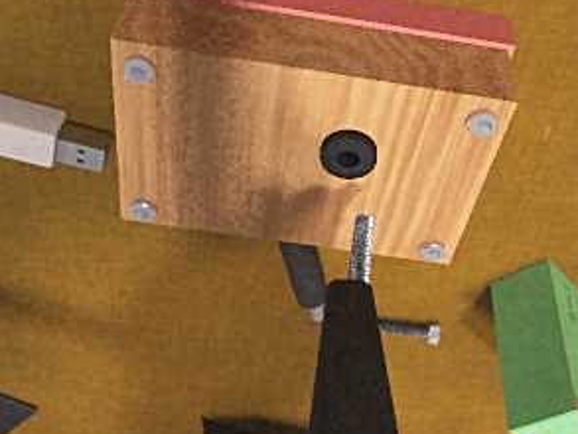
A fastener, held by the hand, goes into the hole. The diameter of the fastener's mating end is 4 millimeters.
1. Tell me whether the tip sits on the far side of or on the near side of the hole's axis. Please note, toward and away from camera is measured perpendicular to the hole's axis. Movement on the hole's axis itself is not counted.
Far side
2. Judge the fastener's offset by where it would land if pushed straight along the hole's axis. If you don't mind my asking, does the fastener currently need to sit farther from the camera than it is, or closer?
closer
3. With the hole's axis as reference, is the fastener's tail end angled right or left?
Left
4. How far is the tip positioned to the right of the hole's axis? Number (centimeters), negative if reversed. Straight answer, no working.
0.39
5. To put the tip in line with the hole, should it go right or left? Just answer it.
Left
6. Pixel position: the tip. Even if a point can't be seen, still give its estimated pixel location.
[364, 219]
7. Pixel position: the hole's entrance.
[348, 159]
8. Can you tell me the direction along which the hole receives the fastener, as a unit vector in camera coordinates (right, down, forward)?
[0.04, -0.68, 0.73]
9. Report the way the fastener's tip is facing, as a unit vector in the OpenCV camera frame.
[0.11, -0.69, 0.71]
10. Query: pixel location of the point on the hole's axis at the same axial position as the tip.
[345, 202]
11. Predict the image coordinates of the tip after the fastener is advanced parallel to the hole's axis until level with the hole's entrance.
[366, 176]
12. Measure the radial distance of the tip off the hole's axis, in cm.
0.61 cm
